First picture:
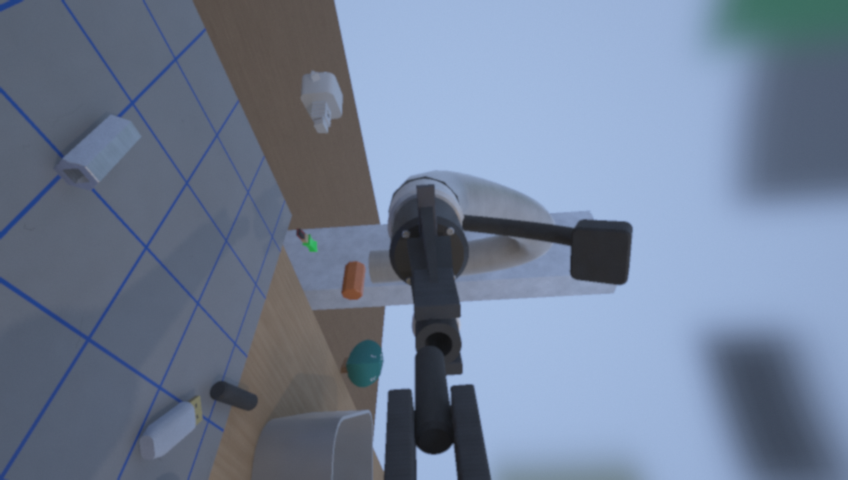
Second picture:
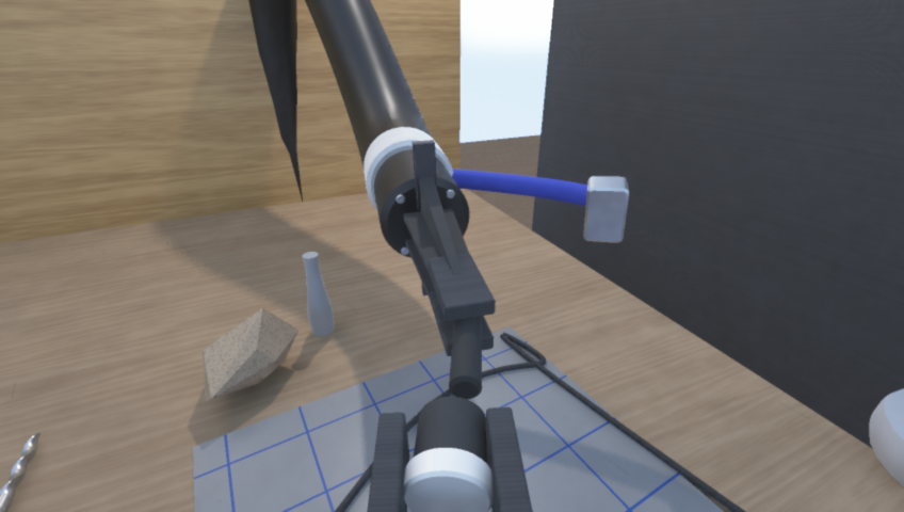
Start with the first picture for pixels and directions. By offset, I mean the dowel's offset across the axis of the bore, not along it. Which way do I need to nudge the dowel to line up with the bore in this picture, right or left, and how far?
Right, 4 mm
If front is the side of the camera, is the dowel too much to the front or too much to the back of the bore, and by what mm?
Too much to the front, 3 mm.
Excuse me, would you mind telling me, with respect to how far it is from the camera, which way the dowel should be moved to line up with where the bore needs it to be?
Farther from the camera
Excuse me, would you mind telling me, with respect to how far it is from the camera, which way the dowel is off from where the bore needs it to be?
Too near the camera
